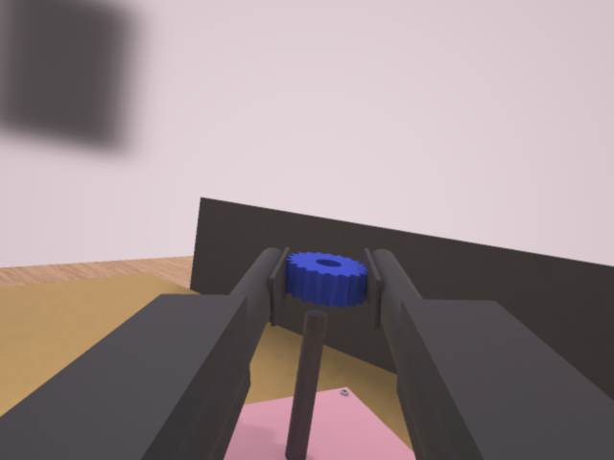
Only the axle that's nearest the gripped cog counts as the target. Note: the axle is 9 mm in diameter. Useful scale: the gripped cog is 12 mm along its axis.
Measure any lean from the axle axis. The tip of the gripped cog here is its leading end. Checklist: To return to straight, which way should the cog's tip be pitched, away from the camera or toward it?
The tip should be pitched 4° toward the camera.
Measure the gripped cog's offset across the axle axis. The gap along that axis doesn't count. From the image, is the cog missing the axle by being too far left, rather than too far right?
No
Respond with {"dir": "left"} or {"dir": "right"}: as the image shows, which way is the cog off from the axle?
{"dir": "right"}
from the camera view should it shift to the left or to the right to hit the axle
to the left
